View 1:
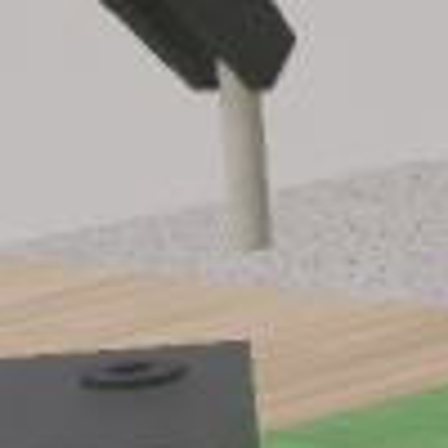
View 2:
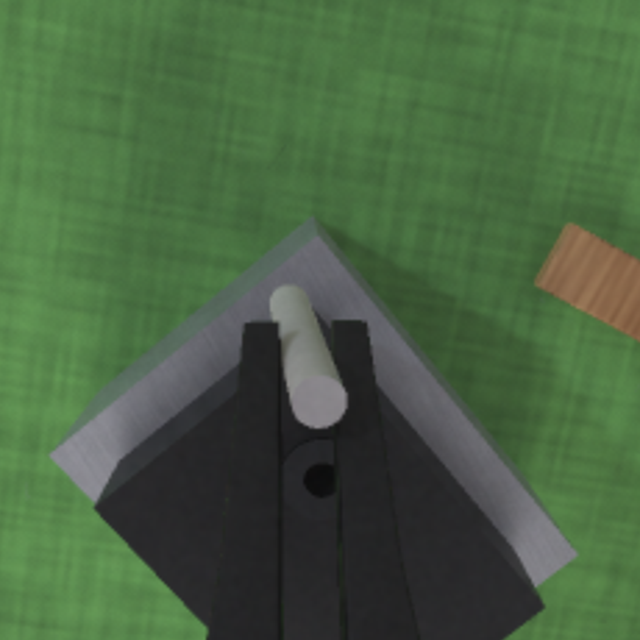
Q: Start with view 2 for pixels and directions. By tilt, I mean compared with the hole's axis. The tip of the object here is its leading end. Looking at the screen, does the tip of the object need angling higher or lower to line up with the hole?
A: Lower

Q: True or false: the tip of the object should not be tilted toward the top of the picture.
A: True

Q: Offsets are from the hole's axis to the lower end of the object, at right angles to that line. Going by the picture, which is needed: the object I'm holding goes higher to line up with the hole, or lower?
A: lower

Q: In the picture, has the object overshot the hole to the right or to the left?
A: It has overshot to the left.

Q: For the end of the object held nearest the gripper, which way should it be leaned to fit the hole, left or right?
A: left
